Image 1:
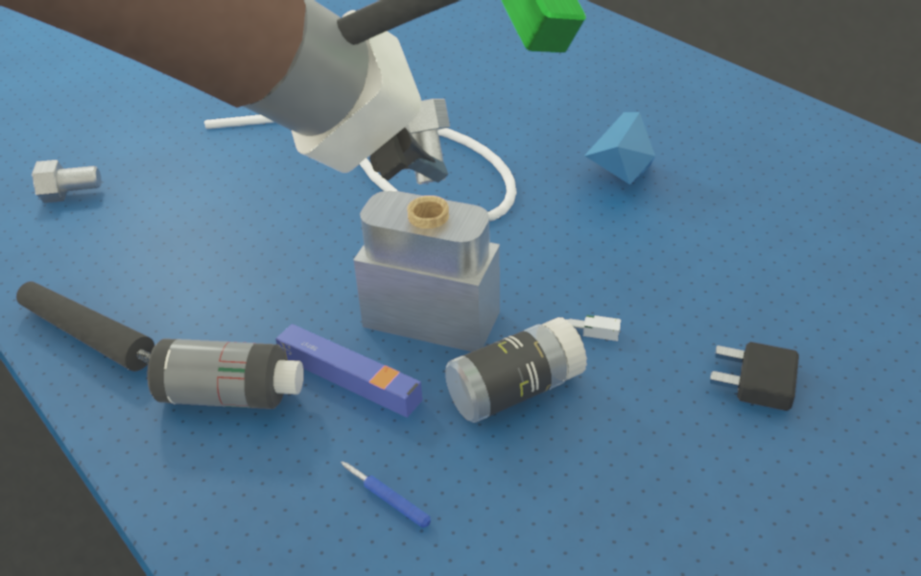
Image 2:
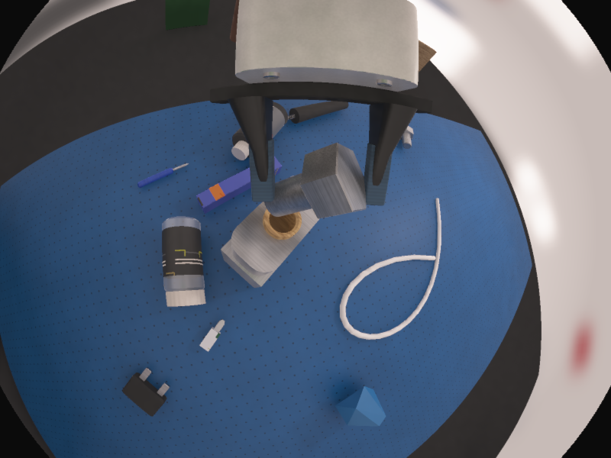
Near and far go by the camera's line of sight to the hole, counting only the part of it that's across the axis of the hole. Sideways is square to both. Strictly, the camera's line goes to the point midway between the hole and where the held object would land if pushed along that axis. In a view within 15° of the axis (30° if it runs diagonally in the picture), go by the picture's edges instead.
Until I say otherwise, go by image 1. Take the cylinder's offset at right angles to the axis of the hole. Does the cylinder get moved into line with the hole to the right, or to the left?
left
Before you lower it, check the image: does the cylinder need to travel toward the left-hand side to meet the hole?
Yes
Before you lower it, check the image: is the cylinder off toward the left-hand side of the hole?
No
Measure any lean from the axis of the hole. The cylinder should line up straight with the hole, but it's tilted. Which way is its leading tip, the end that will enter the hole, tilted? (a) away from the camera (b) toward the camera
b
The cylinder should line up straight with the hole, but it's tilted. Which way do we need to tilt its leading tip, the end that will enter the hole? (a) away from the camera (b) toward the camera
a
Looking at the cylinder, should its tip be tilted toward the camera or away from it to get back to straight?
away
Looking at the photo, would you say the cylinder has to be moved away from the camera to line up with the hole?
Yes
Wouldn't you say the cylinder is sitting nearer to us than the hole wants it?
Yes
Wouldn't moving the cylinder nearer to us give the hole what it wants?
No
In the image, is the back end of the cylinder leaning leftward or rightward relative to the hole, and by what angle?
Leftward, 7°
